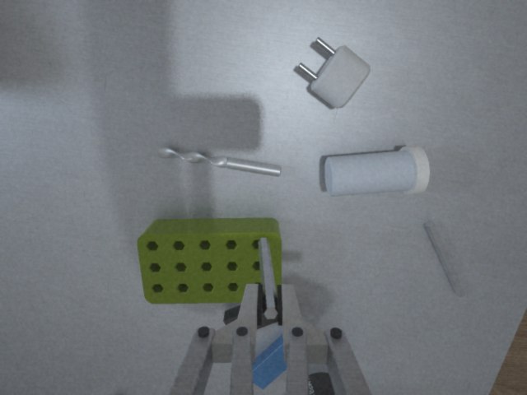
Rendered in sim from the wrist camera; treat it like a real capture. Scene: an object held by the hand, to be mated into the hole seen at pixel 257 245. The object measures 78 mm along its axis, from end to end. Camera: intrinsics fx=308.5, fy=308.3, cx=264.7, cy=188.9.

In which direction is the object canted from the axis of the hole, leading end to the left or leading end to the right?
left
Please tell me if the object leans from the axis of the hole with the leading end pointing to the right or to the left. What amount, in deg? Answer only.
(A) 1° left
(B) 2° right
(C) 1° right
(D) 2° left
D
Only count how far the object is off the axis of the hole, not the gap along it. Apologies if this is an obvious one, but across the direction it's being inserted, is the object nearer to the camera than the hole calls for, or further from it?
nearer
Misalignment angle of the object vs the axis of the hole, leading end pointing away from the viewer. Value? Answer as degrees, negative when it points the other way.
2
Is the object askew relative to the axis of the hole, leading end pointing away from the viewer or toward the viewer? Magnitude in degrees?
2° away
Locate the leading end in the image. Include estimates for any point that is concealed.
[263, 241]
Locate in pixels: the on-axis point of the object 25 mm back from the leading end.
[265, 258]
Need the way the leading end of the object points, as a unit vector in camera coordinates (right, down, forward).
[-0.05, -0.26, 0.96]
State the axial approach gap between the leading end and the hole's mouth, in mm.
7
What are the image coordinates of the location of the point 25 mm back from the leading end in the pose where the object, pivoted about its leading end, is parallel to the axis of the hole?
[264, 259]
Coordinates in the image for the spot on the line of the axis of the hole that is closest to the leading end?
[257, 249]
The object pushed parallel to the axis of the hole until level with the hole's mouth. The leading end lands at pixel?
[263, 237]
